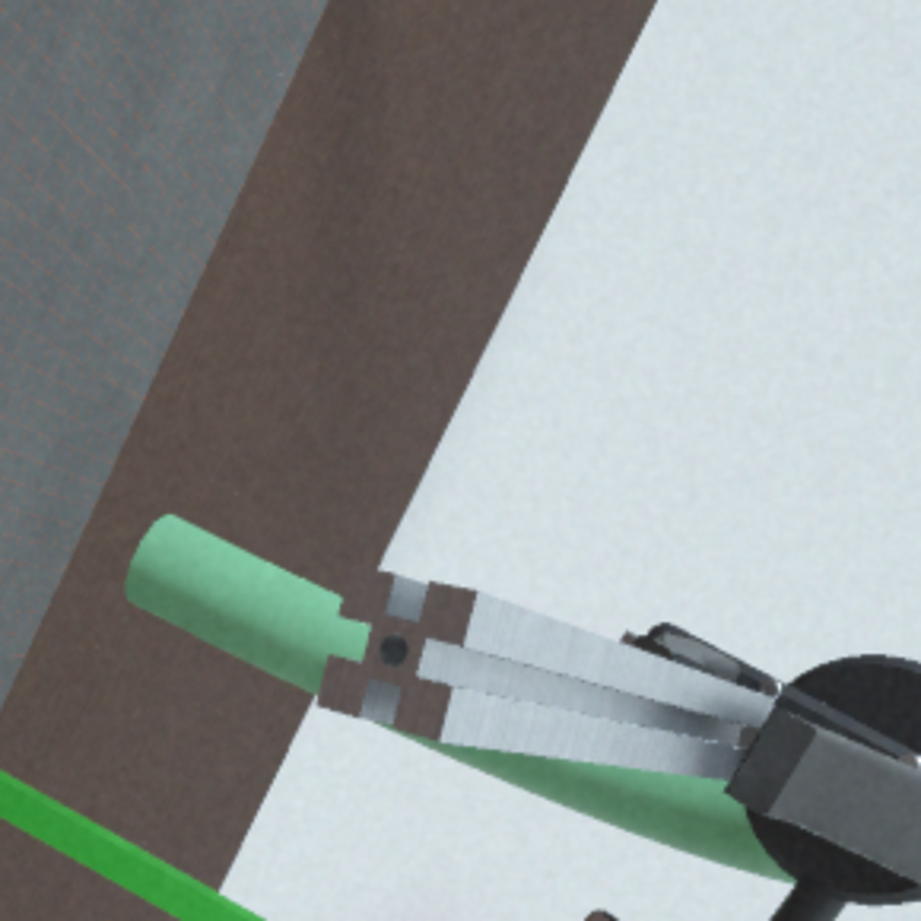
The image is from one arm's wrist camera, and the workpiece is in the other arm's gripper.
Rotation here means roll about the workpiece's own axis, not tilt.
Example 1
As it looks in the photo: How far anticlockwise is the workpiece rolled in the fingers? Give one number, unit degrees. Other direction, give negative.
+16
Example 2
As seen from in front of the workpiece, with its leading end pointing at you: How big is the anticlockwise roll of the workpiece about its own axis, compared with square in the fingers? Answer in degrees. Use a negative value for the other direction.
+16
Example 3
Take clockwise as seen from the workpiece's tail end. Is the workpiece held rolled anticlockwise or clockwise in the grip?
Clockwise
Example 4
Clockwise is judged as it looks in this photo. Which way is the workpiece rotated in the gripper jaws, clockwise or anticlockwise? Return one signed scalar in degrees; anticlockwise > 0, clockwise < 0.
+16
